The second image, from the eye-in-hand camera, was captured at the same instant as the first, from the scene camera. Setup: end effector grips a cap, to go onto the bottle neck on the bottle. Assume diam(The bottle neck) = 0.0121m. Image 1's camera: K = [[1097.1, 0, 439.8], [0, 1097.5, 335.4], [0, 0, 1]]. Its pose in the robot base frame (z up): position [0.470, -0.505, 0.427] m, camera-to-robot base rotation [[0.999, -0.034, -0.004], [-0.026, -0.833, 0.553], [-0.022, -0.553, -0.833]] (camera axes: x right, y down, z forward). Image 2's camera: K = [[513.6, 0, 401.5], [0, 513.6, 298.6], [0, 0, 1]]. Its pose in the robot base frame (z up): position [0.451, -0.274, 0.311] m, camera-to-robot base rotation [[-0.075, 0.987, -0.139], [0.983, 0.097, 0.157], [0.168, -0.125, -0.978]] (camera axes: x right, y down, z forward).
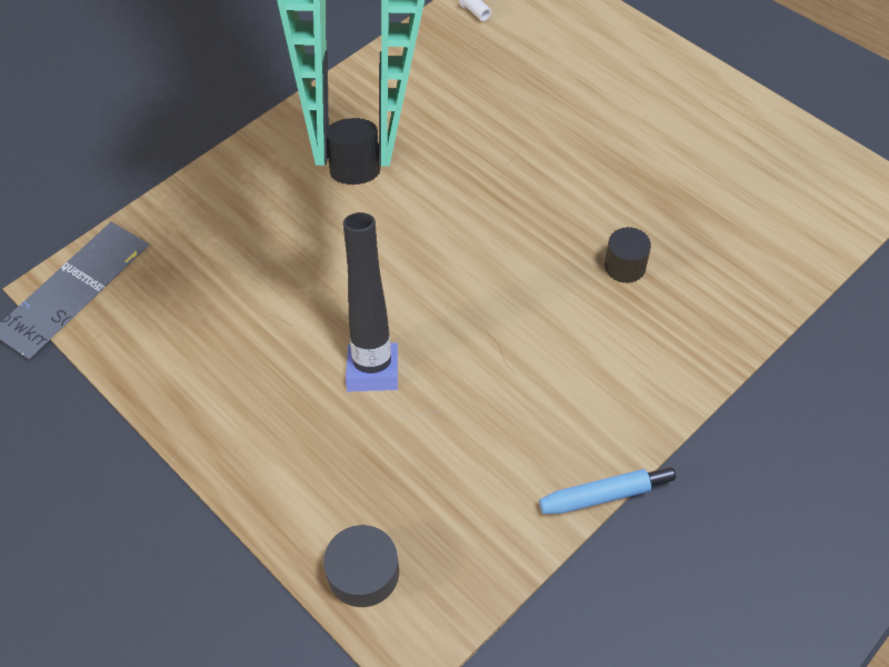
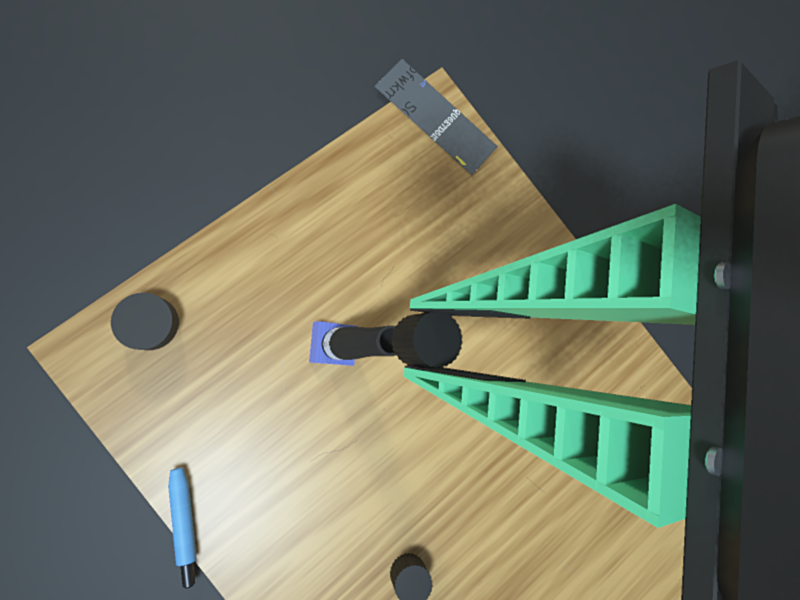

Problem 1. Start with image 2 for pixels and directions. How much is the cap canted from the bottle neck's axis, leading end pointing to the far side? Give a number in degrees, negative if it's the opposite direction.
-1
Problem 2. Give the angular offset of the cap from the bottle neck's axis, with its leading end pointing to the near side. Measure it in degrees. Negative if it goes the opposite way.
1
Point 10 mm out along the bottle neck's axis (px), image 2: (402, 340)
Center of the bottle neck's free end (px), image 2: (391, 340)
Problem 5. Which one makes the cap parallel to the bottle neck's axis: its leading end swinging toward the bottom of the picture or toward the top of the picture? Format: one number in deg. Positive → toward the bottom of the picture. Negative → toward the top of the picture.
0
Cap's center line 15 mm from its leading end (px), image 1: (351, 134)
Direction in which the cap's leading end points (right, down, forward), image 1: [0.03, 0.76, 0.65]
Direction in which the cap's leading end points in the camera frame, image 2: [-0.43, 0.10, 0.90]
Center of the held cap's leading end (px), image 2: (415, 340)
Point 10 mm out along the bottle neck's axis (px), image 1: (356, 198)
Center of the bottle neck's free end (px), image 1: (359, 221)
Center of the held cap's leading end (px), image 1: (355, 171)
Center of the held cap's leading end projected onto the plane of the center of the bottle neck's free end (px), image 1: (360, 222)
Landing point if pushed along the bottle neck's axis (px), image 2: (389, 341)
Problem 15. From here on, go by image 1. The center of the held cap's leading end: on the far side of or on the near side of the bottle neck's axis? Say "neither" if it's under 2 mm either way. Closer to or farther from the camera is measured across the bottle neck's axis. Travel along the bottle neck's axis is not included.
neither
